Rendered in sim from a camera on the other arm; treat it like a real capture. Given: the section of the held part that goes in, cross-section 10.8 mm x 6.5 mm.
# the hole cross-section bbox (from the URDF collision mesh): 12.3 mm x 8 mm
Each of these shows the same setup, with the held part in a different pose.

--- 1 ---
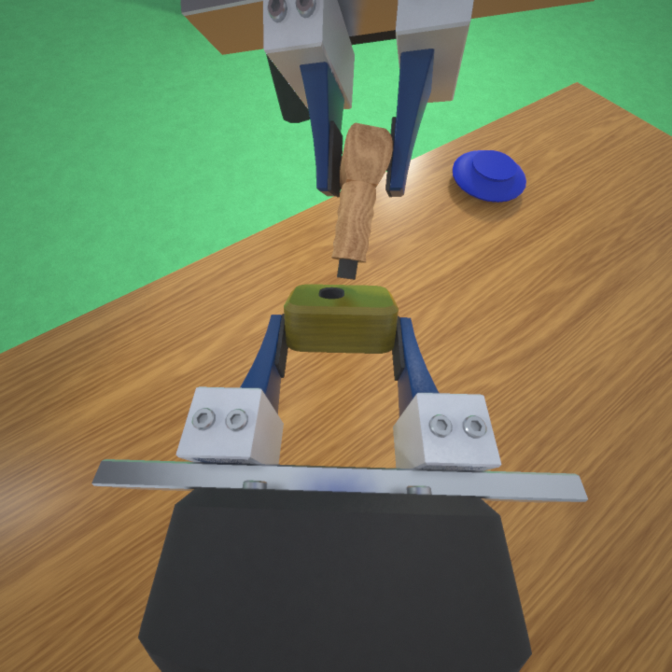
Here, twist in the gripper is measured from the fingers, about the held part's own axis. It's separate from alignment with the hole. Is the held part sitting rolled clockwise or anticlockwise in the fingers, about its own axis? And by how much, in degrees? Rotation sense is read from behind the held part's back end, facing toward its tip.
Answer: 18.9° anticlockwise
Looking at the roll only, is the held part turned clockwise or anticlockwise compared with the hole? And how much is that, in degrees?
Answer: 3.4° anticlockwise
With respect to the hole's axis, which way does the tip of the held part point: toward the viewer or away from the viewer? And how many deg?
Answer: 15.2° toward
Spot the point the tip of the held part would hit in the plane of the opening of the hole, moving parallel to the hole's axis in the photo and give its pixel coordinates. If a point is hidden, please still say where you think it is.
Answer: (345, 291)

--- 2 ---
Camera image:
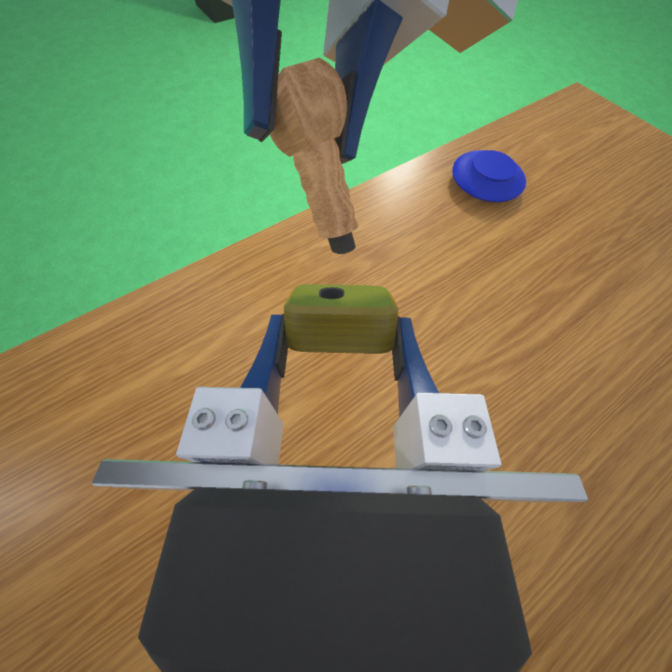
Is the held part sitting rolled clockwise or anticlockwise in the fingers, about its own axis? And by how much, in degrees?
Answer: 1.3° clockwise
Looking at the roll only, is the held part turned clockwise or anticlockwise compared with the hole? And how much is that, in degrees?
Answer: 27.6° anticlockwise
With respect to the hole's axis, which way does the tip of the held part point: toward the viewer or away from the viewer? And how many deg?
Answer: 6.7° away
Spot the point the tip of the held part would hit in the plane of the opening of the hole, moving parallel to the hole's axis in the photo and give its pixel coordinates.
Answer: (342, 293)

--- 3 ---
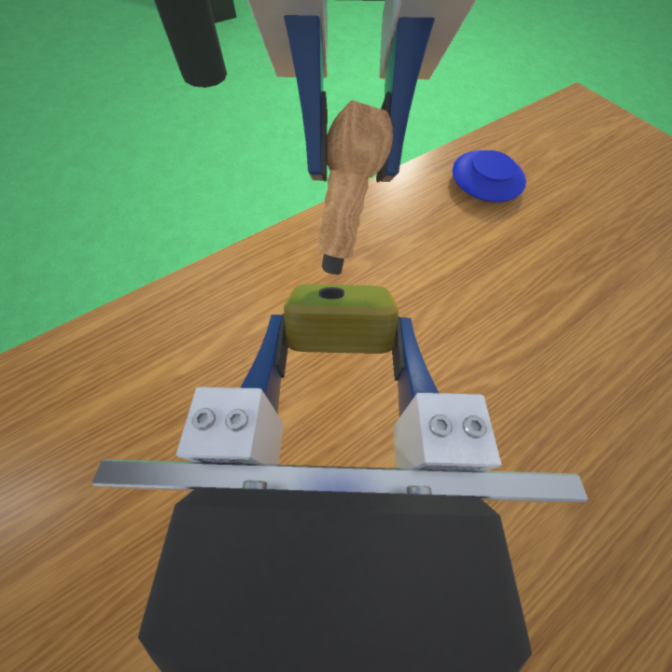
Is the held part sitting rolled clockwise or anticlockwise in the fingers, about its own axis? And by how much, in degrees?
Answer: 11.2° anticlockwise
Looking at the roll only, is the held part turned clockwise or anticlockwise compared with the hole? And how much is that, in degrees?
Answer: 12.3° anticlockwise
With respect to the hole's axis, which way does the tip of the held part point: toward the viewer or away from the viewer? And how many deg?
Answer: 0.7° away
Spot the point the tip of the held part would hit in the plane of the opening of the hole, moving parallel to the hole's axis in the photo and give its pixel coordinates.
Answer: (331, 291)

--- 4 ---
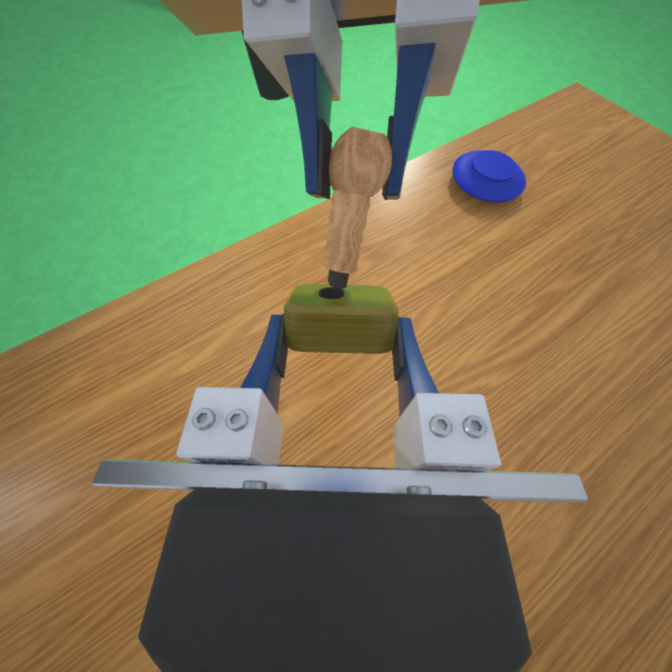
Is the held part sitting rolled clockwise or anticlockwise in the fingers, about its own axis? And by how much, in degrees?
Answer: 23.0° anticlockwise
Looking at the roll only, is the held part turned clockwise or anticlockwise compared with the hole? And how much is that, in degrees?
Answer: 11.5° anticlockwise
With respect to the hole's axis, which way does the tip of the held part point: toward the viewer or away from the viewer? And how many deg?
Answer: 0.1° toward
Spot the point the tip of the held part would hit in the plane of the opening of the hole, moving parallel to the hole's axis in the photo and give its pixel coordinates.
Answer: (336, 290)

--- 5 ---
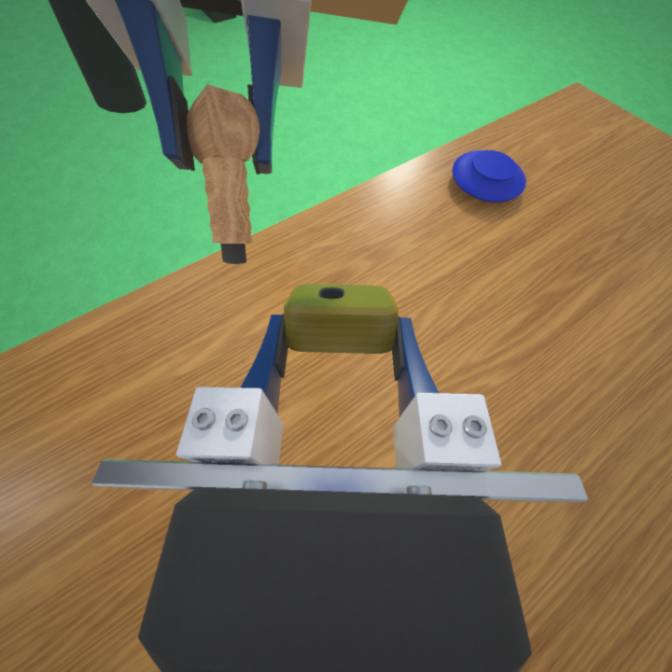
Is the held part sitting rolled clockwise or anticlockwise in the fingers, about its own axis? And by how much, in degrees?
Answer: 27.7° anticlockwise
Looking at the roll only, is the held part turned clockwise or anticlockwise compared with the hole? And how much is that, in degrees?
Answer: 39.2° anticlockwise
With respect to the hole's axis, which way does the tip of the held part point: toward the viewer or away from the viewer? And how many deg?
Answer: 5.9° toward
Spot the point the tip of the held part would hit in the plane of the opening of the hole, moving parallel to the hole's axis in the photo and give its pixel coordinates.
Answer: (239, 291)
